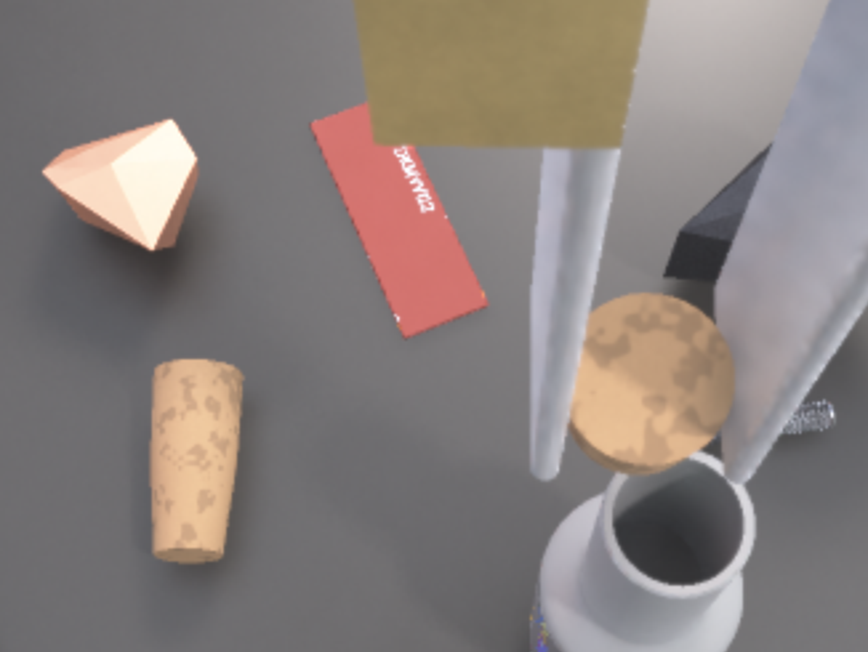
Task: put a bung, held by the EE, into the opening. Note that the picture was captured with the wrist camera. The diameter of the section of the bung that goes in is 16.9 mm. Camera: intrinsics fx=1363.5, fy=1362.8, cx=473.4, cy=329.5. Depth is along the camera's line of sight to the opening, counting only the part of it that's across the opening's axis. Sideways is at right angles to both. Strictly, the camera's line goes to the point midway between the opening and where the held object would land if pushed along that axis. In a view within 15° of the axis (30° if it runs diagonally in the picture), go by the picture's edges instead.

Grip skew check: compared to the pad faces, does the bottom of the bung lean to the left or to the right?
Right
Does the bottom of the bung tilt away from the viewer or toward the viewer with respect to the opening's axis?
Away
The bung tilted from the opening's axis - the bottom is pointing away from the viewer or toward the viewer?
Away
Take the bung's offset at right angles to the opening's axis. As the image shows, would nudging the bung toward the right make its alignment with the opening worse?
No
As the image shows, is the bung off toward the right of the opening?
No
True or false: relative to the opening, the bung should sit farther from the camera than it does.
False
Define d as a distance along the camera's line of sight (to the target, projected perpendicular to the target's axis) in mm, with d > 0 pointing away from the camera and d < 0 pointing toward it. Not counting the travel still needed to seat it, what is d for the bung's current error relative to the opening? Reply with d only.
7
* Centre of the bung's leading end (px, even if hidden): (627, 422)
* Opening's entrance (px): (678, 520)
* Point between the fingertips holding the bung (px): (637, 380)
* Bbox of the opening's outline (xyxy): [612, 457, 744, 585]
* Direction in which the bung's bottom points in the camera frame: [0.05, 0.19, 0.98]
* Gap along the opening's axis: 9 mm
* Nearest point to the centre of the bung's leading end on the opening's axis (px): (687, 503)
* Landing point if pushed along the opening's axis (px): (620, 442)
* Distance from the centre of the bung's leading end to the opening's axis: 13 mm
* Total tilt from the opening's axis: 12°
